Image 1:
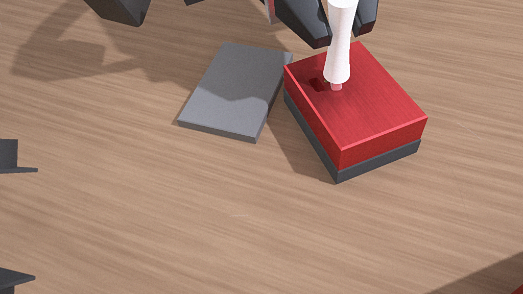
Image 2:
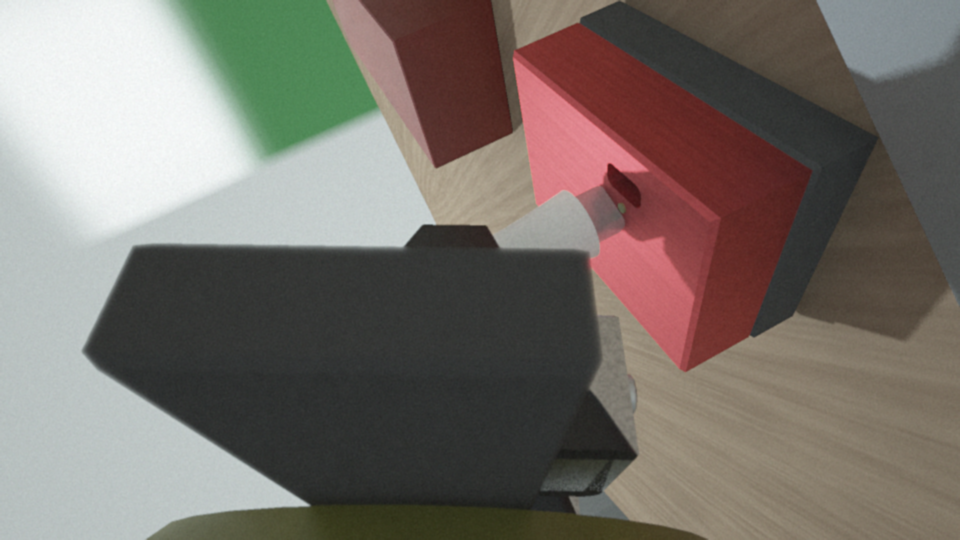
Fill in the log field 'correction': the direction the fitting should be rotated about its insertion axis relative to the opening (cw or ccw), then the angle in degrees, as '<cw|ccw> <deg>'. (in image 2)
ccw 23
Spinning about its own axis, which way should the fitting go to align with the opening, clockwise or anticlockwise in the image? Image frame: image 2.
It should go anticlockwise.
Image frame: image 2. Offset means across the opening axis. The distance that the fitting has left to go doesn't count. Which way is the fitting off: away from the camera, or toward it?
away
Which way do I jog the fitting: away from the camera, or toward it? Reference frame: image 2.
toward
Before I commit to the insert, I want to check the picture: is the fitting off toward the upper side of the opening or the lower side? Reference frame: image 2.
It's off toward the lower side in the picture.
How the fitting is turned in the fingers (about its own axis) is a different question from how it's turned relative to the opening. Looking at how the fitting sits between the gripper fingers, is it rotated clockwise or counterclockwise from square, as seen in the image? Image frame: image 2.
Clockwise
